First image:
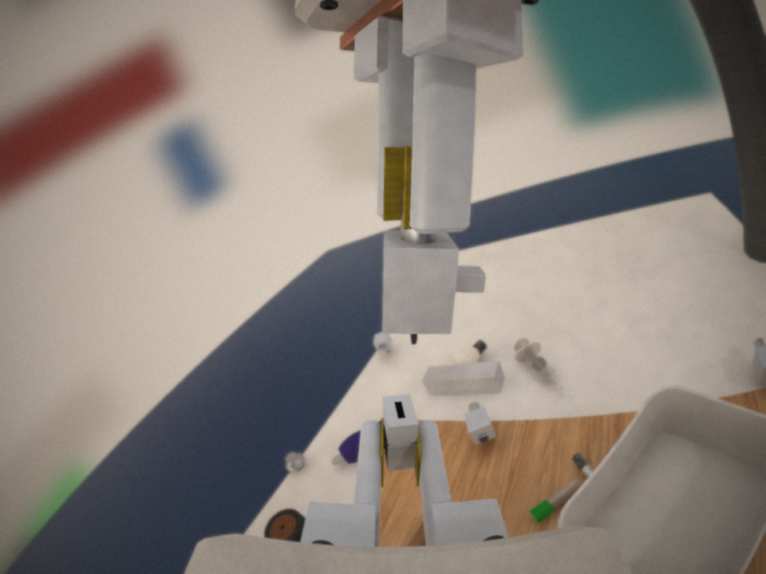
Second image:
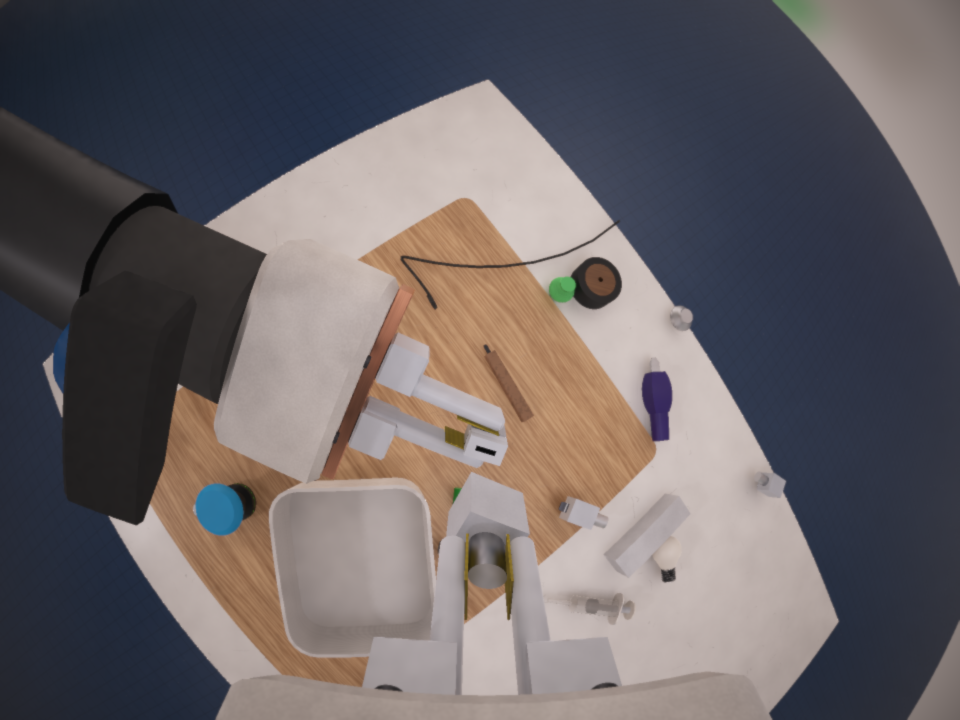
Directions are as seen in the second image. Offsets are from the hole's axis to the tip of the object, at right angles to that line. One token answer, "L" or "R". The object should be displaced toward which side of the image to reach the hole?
R

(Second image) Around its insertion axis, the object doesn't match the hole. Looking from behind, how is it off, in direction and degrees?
Clockwise by 7°

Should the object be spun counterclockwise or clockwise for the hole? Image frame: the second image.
Counterclockwise

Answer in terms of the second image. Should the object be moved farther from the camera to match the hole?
No

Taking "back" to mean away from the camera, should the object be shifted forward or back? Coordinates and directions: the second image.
forward

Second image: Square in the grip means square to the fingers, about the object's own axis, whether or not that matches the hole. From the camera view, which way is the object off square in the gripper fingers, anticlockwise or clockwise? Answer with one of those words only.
clockwise

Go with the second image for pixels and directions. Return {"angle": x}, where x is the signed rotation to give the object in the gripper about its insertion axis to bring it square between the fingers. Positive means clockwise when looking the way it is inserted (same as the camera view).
{"angle": -25}
